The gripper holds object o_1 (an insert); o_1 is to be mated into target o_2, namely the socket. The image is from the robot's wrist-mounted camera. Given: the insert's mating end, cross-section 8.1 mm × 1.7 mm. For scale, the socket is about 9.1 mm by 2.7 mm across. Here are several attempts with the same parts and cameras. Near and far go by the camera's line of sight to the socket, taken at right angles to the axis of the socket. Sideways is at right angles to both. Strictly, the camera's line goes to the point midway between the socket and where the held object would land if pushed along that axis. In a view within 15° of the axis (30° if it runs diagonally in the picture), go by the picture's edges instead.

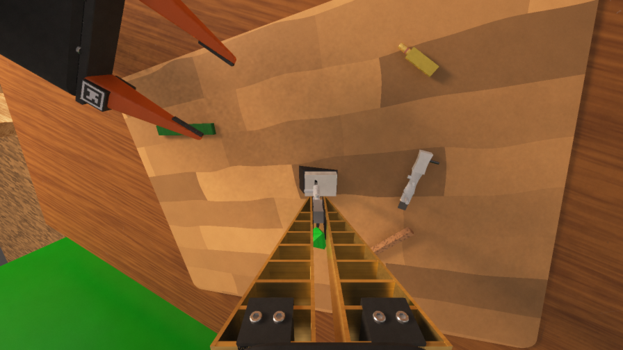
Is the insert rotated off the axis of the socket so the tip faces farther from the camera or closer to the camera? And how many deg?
0°
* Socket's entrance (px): (315, 183)
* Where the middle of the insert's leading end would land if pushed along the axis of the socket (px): (315, 183)

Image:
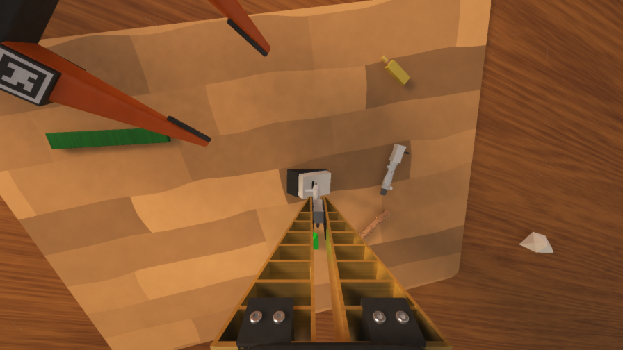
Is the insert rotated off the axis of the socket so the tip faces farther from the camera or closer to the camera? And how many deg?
Farther, 22°
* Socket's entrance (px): (313, 184)
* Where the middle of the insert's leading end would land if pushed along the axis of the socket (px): (314, 184)

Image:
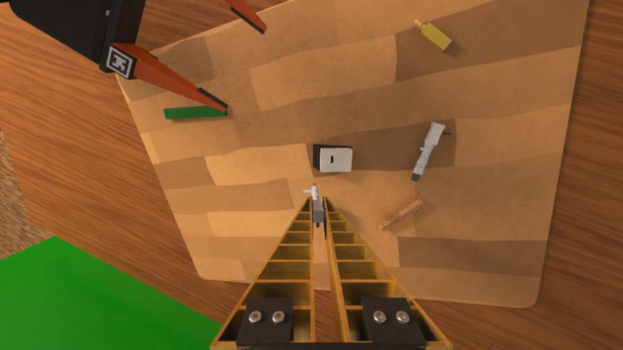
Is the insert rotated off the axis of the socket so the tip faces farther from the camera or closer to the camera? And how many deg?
Farther, 2°
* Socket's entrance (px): (332, 159)
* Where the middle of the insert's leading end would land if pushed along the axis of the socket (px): (313, 179)

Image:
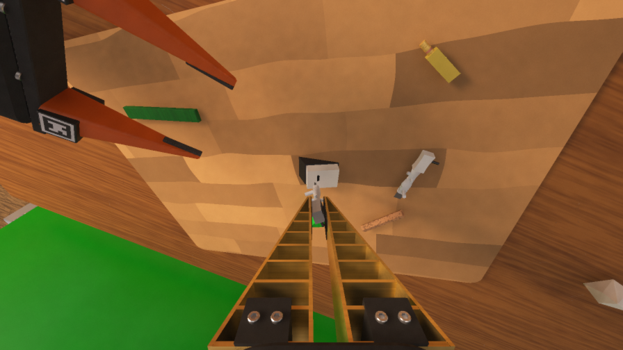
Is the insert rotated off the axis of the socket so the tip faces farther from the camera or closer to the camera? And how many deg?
Farther, 20°
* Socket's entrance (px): (318, 178)
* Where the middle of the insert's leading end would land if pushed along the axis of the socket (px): (314, 179)

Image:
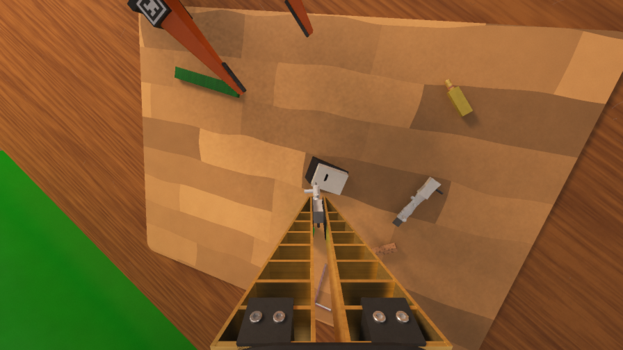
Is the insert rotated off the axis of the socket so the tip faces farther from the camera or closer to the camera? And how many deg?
Closer, 1°
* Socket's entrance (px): (326, 177)
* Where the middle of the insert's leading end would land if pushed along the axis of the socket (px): (315, 181)

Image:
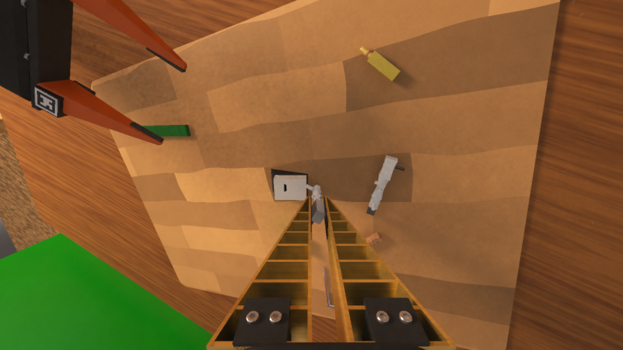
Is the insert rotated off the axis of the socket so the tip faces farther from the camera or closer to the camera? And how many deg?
Farther, 1°
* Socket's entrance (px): (285, 187)
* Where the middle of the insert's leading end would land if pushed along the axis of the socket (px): (316, 185)

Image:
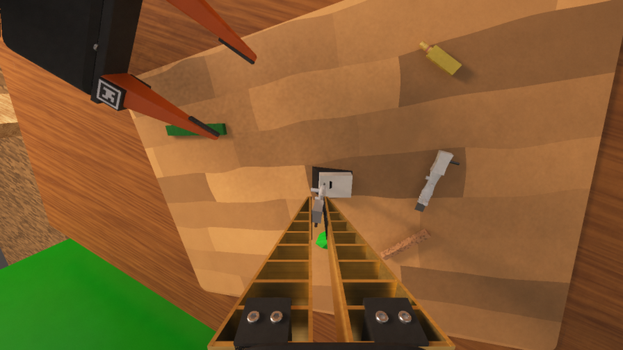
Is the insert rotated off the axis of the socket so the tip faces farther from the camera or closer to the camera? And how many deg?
Farther, 2°
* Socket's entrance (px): (330, 184)
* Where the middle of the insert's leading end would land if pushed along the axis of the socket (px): (324, 185)

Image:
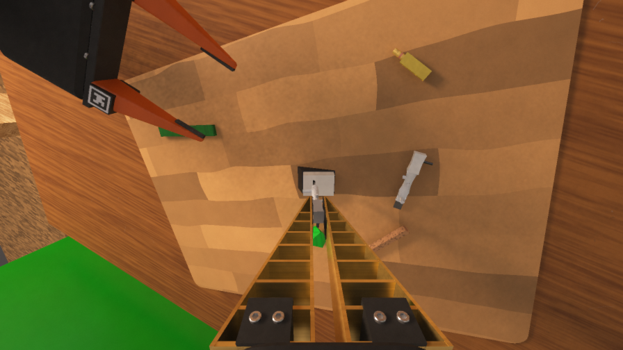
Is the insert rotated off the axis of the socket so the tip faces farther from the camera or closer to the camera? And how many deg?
0°
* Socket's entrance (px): (314, 183)
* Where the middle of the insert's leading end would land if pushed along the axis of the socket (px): (314, 181)
